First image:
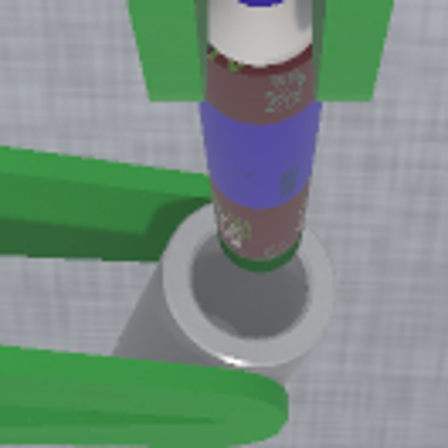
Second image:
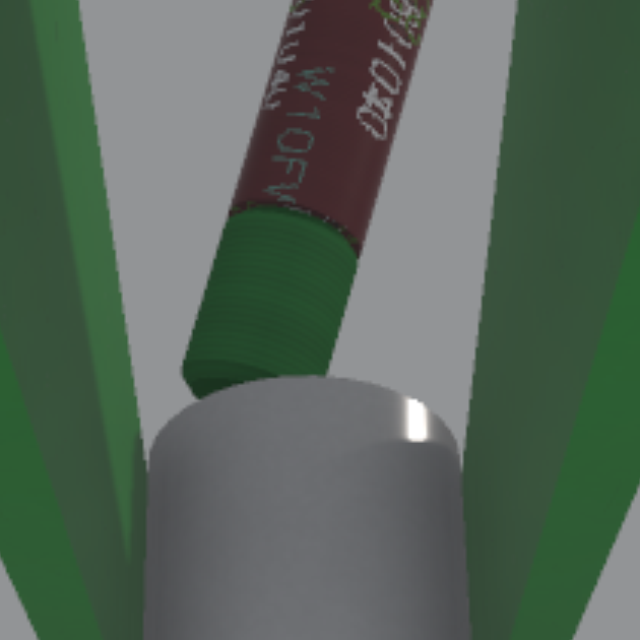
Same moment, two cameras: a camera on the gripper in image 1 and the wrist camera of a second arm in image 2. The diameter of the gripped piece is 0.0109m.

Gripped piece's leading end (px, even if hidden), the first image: (259, 231)
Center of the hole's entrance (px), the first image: (251, 279)
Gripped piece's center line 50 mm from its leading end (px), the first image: (260, 166)
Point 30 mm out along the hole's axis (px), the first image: (312, 183)
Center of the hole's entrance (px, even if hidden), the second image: (304, 462)
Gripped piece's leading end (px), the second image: (245, 402)
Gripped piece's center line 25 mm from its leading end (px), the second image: (330, 113)
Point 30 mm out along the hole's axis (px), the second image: (299, 154)
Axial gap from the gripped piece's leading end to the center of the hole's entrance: 5.4 mm
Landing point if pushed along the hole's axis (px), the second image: (245, 462)
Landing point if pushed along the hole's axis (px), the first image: (249, 247)
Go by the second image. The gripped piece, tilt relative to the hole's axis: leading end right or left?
Left
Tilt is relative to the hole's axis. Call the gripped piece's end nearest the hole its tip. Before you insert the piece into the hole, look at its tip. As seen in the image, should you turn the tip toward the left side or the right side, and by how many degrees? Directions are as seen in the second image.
The right side, 16 degrees
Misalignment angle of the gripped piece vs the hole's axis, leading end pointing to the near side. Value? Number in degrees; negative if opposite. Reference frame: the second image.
-14
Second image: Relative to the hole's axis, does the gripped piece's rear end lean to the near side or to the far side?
Near side
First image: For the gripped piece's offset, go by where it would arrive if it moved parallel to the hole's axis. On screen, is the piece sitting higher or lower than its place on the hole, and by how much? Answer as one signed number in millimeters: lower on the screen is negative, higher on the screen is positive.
+4.4 mm
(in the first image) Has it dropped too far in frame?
No
